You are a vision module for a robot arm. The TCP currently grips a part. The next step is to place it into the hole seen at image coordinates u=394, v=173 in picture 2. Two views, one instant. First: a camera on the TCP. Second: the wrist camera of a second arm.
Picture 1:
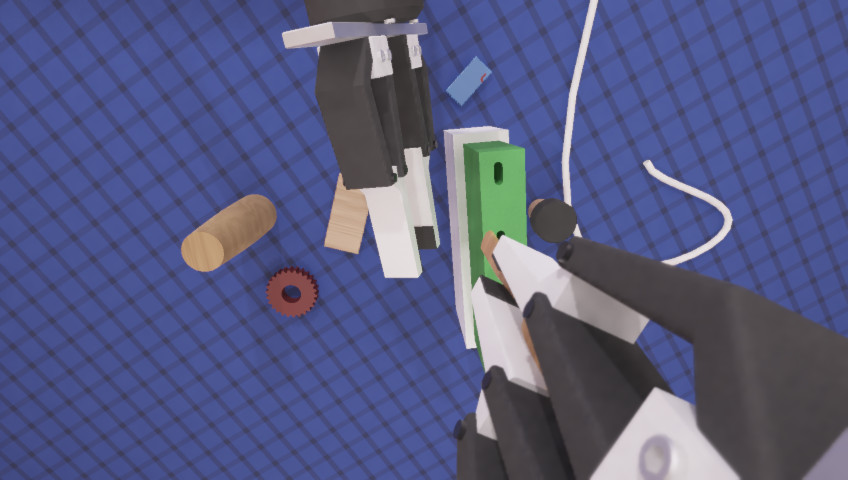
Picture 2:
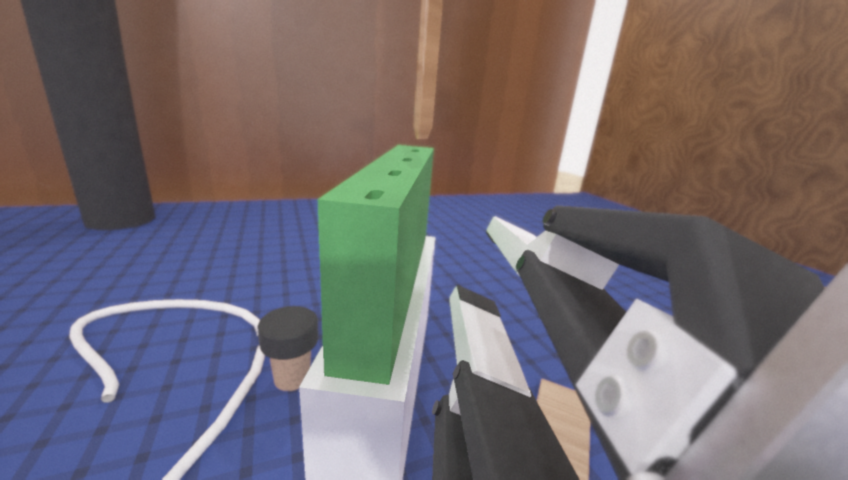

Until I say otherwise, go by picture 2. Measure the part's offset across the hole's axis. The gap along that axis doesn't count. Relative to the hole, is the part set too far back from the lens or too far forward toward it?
Too far forward toward the lens, 8 mm.
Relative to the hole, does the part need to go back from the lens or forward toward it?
Back from the lens, 8 mm.
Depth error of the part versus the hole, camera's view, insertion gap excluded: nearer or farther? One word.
nearer
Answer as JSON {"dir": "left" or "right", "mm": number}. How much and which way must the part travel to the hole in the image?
{"dir": "left", "mm": 9}
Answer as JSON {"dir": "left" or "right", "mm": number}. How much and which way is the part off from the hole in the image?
{"dir": "right", "mm": 9}
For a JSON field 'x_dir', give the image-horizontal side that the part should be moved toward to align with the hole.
left
